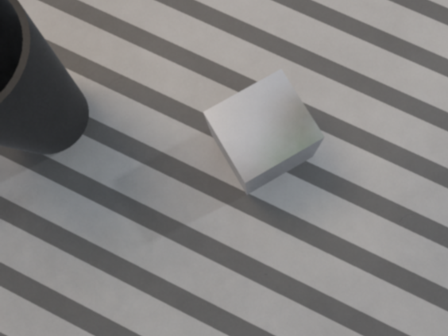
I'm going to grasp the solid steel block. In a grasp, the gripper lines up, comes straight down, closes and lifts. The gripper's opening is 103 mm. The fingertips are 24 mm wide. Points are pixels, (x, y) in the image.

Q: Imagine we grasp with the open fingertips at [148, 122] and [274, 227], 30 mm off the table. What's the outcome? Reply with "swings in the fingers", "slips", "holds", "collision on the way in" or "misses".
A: slips
